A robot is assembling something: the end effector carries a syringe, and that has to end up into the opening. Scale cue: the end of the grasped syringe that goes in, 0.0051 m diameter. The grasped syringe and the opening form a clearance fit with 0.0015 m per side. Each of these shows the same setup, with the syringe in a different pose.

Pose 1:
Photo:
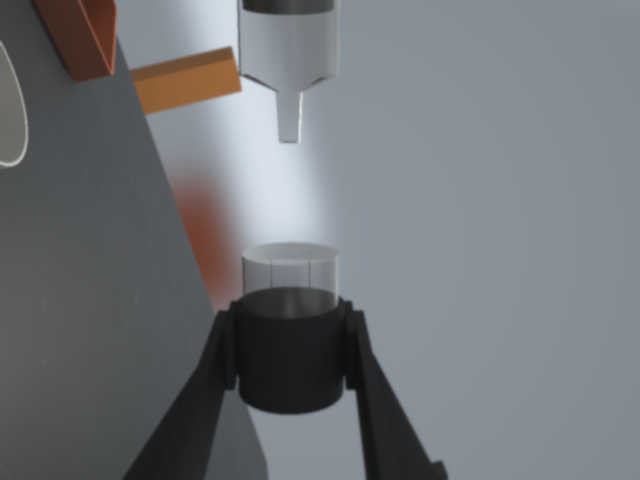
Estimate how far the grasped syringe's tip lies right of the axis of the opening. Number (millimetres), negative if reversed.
0.0

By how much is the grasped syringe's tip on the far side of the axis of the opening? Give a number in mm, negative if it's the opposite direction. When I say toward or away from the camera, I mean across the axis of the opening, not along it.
0.0

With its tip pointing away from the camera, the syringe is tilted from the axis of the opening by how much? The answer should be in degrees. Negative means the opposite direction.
0
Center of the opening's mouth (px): (290, 252)
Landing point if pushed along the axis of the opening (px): (290, 252)
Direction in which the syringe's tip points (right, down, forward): [0.00, 0.97, 0.22]
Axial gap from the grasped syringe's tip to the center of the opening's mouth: 22.4 mm

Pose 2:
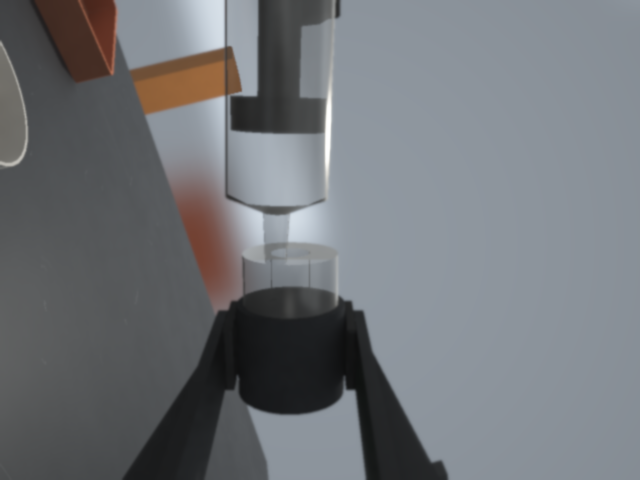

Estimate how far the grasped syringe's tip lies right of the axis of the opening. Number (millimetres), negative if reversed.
-2.9

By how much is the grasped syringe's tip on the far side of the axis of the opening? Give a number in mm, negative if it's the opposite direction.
-8.2

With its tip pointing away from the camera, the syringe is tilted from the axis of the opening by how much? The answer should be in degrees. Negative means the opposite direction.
1
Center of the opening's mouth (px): (290, 252)
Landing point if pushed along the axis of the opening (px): (275, 263)
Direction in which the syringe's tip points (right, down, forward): [-0.03, 0.97, 0.24]
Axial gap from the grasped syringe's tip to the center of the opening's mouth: 0.2 mm

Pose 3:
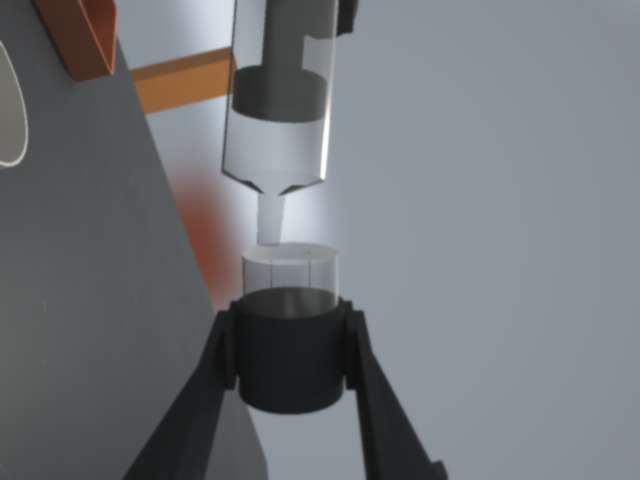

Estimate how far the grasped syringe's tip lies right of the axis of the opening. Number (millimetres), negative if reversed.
-4.3

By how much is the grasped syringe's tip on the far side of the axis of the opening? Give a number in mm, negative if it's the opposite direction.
-12.2

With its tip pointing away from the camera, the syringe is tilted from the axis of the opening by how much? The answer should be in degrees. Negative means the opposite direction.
-14
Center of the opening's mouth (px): (290, 252)
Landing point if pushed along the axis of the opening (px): (268, 268)
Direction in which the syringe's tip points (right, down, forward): [-0.07, 1.00, -0.03]
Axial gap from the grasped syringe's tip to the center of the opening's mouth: 4.4 mm

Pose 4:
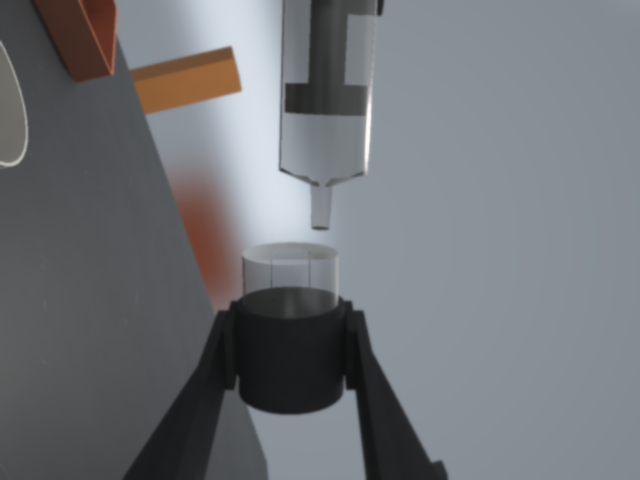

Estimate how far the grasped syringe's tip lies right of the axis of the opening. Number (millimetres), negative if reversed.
6.4

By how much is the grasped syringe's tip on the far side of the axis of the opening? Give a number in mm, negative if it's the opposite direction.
10.4

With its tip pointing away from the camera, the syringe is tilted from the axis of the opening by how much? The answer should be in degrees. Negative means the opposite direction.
1
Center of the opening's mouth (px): (290, 252)
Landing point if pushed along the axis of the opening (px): (320, 241)
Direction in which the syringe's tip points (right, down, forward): [-0.04, 0.97, 0.24]
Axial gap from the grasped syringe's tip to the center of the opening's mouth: 3.0 mm

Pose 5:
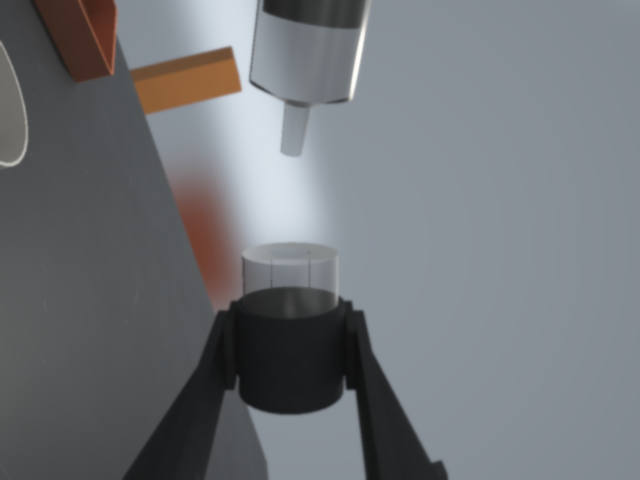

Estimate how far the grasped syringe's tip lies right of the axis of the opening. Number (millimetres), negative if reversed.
0.3

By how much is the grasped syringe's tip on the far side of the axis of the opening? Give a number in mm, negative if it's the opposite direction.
-4.0

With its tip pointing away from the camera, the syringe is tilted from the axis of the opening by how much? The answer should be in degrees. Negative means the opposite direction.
15
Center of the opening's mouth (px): (290, 252)
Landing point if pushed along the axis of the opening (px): (291, 257)
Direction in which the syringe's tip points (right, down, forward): [-0.16, 0.87, 0.46]
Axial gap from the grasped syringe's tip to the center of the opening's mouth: 20.6 mm

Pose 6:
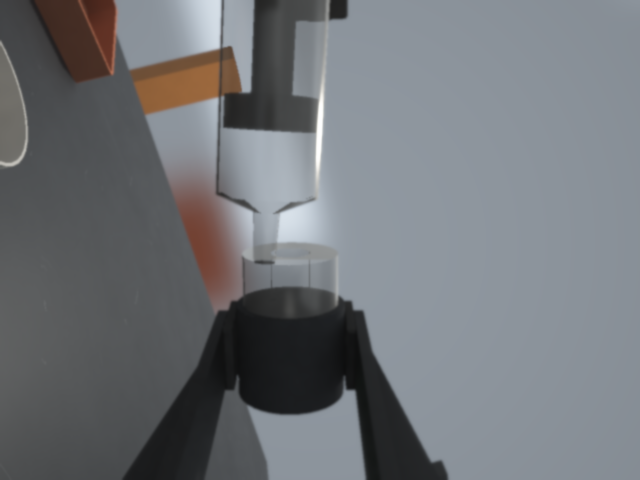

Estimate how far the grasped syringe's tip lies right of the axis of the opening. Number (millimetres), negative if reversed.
-5.1

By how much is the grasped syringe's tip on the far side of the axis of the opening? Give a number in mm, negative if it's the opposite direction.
-8.6

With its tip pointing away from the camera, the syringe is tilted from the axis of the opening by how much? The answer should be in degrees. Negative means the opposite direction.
-3
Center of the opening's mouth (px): (290, 252)
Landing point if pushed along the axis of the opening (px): (264, 263)
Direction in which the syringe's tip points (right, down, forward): [-0.05, 0.98, 0.16]
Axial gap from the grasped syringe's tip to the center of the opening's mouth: 0.3 mm
